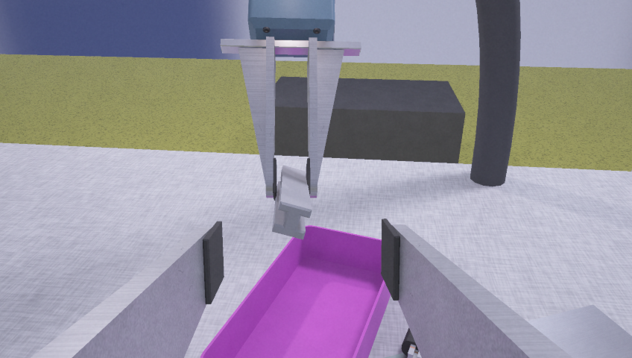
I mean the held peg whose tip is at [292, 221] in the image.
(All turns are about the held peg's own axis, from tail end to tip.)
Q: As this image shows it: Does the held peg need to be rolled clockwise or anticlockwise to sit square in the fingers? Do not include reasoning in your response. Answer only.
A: anticlockwise
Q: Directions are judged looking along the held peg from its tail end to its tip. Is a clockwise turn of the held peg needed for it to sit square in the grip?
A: yes
